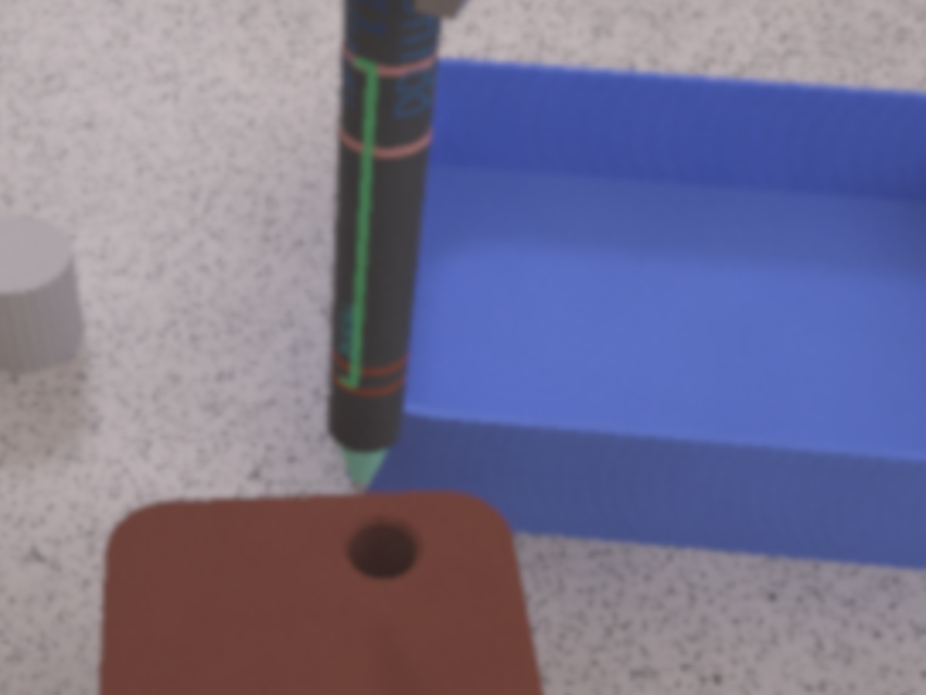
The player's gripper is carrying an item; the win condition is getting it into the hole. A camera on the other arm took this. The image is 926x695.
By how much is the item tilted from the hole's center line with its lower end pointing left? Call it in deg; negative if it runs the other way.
0
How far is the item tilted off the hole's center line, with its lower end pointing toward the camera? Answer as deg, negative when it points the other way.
0
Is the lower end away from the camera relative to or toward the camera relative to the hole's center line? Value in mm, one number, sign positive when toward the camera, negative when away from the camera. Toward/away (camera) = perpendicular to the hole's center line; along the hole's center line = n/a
-1.8
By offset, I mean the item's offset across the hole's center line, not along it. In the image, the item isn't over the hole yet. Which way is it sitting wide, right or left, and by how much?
Left, 4.8 mm
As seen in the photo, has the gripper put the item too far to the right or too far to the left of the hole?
It has put it too far to the left.
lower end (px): [359, 491]
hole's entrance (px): [382, 547]
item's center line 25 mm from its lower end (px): [366, 391]
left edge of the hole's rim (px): [346, 544]
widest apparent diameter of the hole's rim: 72 px
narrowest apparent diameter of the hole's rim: 56 px
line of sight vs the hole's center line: 38 degrees
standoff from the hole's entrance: 13.1 mm
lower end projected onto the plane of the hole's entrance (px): [356, 537]
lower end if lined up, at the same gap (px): [386, 501]
